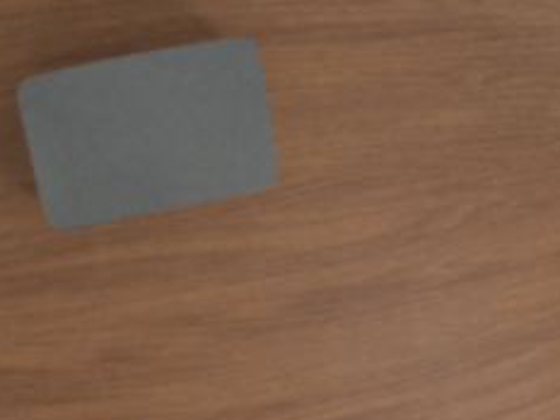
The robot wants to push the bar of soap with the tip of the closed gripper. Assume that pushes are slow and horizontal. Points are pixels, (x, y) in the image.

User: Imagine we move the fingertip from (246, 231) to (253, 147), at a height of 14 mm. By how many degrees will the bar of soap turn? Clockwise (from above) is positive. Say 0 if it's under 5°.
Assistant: -20
